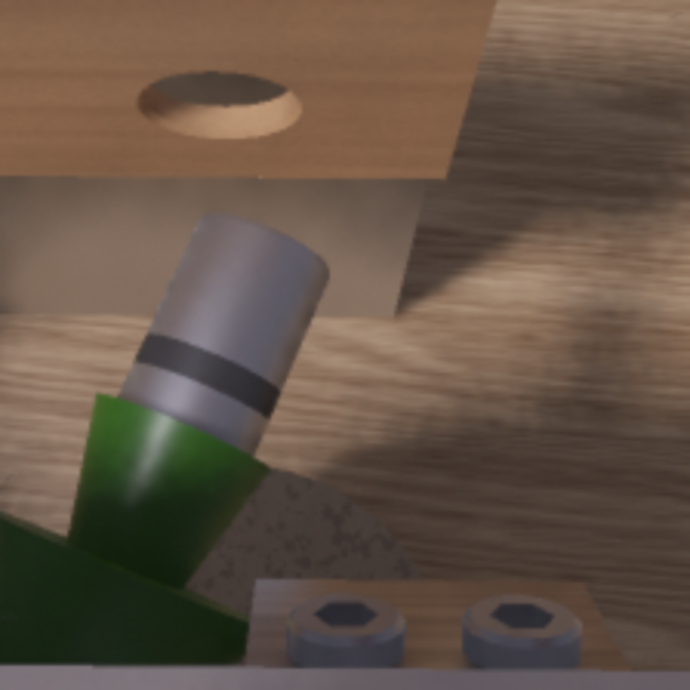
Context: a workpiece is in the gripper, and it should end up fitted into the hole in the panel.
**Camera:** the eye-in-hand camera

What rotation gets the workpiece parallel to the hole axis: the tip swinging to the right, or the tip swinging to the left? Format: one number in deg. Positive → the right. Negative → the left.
-22
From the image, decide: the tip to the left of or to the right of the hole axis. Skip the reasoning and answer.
right
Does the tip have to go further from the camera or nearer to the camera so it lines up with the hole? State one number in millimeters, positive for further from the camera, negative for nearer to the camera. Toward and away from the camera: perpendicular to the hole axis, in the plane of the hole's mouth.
3
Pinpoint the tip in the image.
x=266, y=244
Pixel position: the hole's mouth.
x=219, y=107
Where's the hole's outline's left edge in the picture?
x=143, y=104
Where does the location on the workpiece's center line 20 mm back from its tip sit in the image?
x=166, y=470
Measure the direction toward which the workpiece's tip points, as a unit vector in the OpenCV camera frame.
[0.38, -0.89, 0.24]
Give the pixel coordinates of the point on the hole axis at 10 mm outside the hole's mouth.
x=216, y=215
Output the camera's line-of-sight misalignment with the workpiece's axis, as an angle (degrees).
76
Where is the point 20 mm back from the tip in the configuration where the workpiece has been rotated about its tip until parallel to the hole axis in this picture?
x=261, y=489
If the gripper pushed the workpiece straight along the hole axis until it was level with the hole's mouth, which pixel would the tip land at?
x=269, y=95
